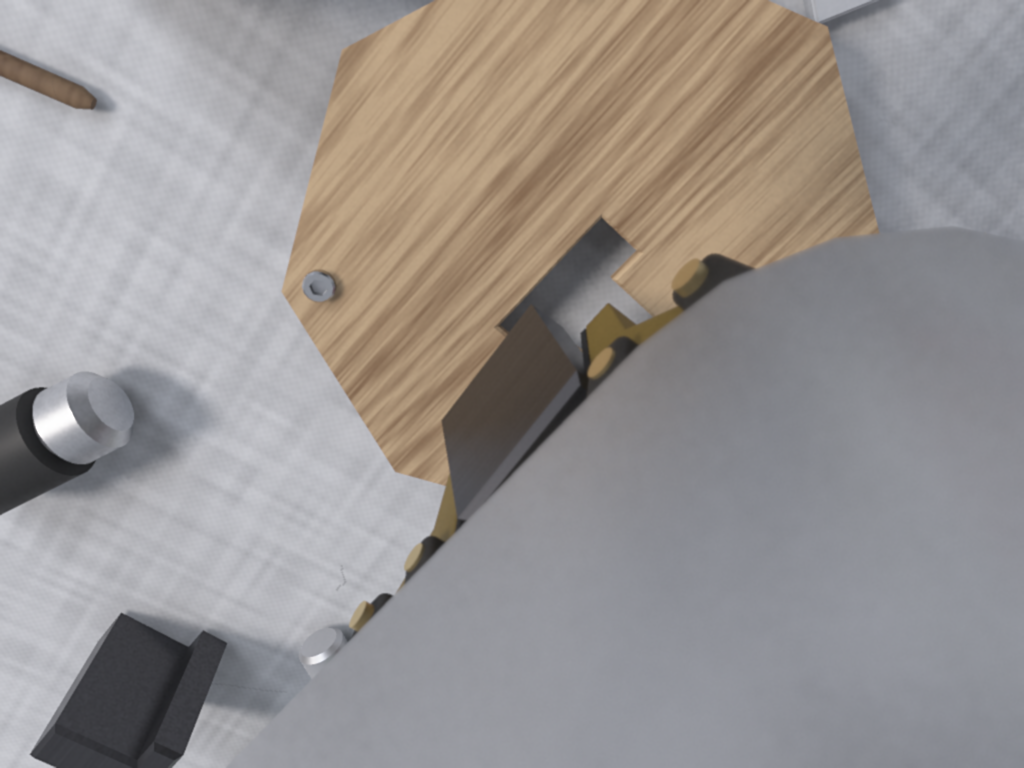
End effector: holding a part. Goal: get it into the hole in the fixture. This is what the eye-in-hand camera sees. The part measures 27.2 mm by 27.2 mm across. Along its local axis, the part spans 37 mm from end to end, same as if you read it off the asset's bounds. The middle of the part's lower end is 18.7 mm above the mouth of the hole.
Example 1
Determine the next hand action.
Tilt the part's rear end 7° left, pivoting on its leading end. Roll it 4° clockwise, as seen from its rear end. Move the part 16.0 mm right and 3.7 mm toward the camera. Then guide it straight in.
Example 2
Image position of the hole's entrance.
(601, 321)
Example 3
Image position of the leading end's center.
(541, 400)
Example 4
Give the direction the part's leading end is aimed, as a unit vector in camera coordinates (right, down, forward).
[-0.15, -0.35, 0.92]
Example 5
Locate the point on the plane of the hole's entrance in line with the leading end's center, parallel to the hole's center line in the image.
(533, 361)
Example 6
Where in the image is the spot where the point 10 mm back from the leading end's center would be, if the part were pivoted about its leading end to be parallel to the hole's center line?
(546, 424)
